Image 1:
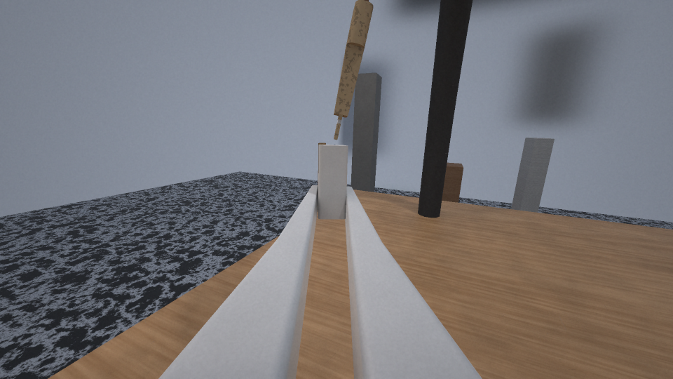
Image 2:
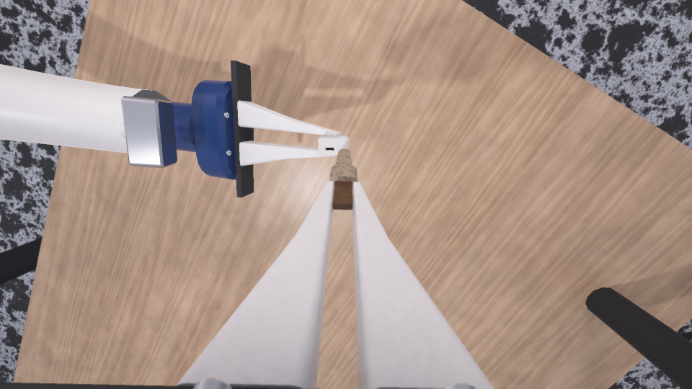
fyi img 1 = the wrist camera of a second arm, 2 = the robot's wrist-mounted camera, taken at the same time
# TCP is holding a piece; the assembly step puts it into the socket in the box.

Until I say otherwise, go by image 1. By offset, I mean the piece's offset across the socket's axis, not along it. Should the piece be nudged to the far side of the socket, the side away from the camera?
No
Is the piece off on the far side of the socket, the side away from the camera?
Yes
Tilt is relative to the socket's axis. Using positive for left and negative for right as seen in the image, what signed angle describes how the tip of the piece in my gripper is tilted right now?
11°
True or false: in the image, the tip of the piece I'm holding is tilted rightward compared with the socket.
False
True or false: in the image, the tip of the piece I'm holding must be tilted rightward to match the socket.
True
